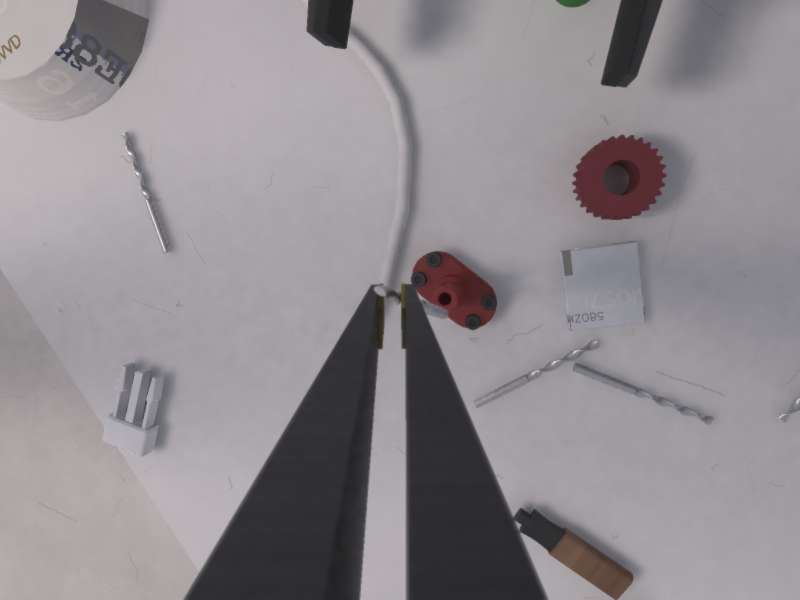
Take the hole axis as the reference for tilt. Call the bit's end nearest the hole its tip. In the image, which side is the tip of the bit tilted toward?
Right
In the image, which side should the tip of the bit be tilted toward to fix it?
Left
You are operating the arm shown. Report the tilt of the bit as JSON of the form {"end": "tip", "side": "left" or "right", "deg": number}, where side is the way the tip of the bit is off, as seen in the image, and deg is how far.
{"end": "tip", "side": "right", "deg": 10}
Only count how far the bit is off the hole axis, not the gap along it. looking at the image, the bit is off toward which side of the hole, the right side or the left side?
the right side
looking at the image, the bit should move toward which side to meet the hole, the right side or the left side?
the left side
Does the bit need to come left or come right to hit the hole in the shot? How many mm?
Left, 1 mm
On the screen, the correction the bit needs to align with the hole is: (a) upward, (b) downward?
(a) upward
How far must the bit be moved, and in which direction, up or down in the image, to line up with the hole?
4 mm up
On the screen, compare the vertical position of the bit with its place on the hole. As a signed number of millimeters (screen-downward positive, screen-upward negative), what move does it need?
-4 mm
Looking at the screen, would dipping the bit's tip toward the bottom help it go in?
No
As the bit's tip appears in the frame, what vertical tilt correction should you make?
Tip tilted up
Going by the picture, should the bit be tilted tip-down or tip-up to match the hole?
tip-up
